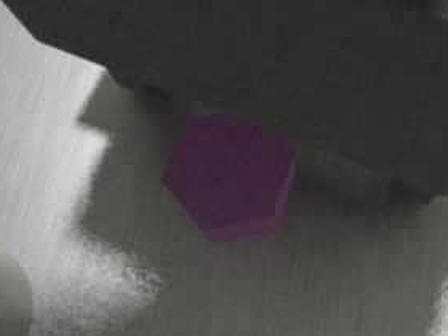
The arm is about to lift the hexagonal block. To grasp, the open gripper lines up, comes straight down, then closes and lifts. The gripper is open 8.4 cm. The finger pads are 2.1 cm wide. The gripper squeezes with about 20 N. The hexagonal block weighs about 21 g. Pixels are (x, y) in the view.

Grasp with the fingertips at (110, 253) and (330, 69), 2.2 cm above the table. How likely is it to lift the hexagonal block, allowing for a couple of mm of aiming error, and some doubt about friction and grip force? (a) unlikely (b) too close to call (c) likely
b
